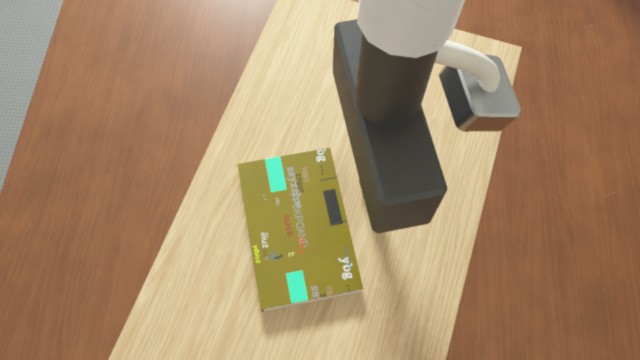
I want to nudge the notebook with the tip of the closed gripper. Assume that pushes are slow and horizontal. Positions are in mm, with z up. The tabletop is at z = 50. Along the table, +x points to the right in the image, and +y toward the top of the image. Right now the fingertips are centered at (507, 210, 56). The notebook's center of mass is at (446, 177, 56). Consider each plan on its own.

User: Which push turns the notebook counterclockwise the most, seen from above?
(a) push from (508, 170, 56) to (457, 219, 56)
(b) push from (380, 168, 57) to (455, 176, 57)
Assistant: (a)

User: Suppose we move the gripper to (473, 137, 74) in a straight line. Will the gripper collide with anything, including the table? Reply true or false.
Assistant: false

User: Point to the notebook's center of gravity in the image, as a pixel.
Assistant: (297, 225)

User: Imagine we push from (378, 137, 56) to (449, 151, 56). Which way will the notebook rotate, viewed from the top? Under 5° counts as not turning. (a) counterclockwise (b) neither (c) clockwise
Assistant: a

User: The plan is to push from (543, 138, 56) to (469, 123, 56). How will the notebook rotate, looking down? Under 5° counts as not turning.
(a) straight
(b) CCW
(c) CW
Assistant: c
